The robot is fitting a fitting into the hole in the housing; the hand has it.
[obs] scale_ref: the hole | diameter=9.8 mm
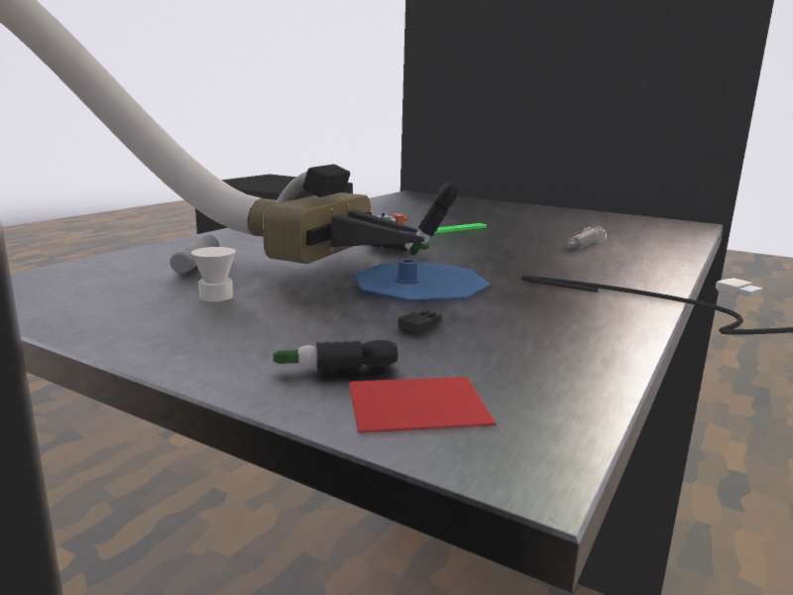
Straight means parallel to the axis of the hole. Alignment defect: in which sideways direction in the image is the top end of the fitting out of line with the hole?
Right
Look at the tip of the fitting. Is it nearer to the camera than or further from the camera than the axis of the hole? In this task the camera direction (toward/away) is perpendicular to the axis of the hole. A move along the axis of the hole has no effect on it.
Further
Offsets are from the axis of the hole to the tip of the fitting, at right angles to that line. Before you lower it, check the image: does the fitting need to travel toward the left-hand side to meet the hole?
Yes
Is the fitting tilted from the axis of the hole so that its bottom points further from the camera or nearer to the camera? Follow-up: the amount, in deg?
10.3° further
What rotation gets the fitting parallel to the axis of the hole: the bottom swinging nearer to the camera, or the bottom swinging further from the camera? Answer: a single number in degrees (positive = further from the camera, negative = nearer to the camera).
-10.3
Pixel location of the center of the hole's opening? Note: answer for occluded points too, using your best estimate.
x=408, y=261
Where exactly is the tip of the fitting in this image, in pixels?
x=411, y=253
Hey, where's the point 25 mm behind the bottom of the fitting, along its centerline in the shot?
x=423, y=234
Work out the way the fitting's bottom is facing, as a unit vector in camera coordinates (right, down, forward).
[-0.48, 0.77, 0.42]
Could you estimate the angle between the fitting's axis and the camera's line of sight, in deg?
69.1
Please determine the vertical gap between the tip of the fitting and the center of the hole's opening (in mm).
2.5
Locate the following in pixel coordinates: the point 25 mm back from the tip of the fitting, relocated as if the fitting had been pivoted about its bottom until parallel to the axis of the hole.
x=412, y=229
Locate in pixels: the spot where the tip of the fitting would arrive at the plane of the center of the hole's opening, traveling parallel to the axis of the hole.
x=411, y=256
